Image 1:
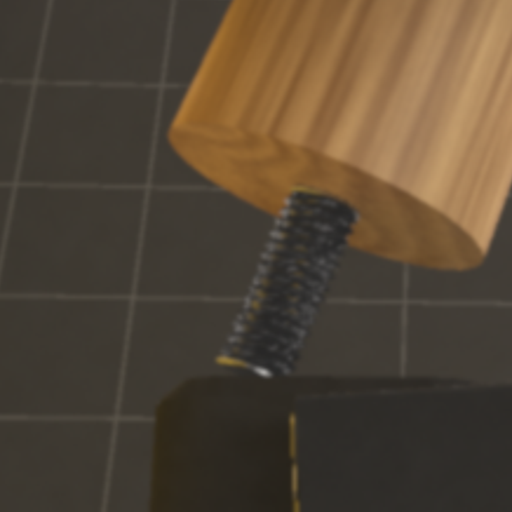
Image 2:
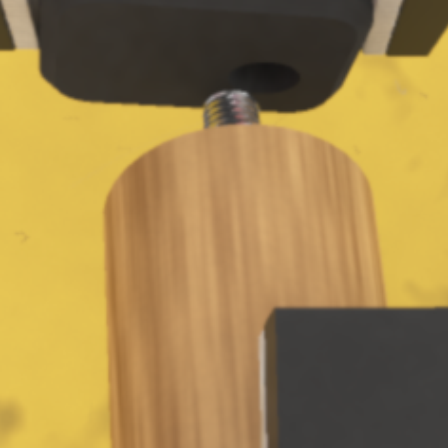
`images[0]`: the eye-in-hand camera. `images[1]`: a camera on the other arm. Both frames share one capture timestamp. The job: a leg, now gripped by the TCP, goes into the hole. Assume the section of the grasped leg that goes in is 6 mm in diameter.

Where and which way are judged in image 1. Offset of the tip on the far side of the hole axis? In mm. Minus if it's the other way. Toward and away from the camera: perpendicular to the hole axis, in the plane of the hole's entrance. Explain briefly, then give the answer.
Image 1: tip at [252, 376], hole at [299, 393]
Image 2: tip at [230, 108], hole at [264, 78]
Let g be the gap along the axis, d the offset away from image 1's camera, and s the offset to the right in image 1
s ≈ -3.6 mm
In image 1 it looks 1.2 mm out along the axis: 0.99 g - 0.16 d = 1.2
In image 2 it looks -3.5 mm across the axis (right is positive): -1.0 d + 0.07 s = -3.5
Solving: g = 1.7 mm, d = 3.2 mm
Final answer: 3.2

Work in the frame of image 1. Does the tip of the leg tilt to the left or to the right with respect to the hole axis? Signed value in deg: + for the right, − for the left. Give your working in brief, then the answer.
Tip at [252, 376]
30 mm back along its center line: [397, 31]
If it were straight, that would be at [270, 7]
The difference has a component of 127.7 px to the right
At about 12.51 px/mm, that's 127.7 / 12.51 = 10.2 mm
Its rear end leans asin(10.2 / 30) = 20° that way, so its tip points to the left
Final answer: -20
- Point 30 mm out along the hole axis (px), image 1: [315, 16]
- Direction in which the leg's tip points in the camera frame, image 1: [-0.34, 0.89, -0.29]
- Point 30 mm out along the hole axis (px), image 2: [270, 363]
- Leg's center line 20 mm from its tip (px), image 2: [243, 259]
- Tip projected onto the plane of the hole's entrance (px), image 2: [230, 93]
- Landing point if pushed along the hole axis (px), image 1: [250, 399]

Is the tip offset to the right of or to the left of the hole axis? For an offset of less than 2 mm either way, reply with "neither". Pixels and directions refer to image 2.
Left

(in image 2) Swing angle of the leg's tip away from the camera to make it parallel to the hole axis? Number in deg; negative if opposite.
-20

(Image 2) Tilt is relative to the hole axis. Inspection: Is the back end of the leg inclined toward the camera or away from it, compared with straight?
The back end is inclined 20° toward the camera.
